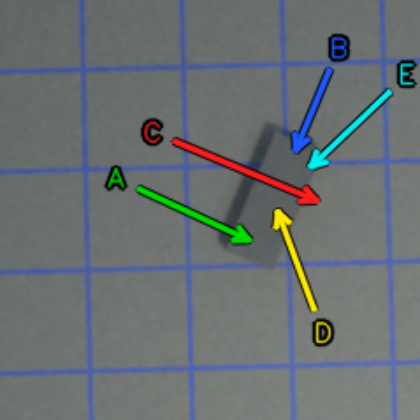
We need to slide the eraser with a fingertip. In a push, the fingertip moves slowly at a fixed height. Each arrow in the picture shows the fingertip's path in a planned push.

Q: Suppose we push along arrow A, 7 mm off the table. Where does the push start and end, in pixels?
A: From (139, 189) to (248, 239)

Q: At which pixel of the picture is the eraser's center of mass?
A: (274, 202)

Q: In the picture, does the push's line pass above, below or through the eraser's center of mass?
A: Below it

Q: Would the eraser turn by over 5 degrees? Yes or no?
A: Yes
